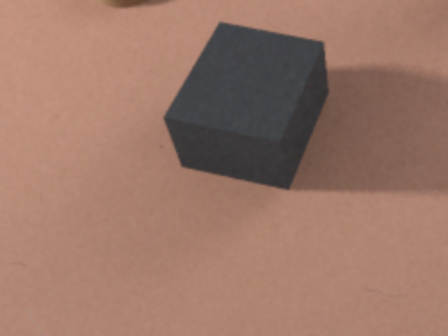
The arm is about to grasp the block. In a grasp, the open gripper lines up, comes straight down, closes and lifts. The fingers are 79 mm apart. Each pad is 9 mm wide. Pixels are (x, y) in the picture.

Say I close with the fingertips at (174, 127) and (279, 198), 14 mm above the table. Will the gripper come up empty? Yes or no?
Yes
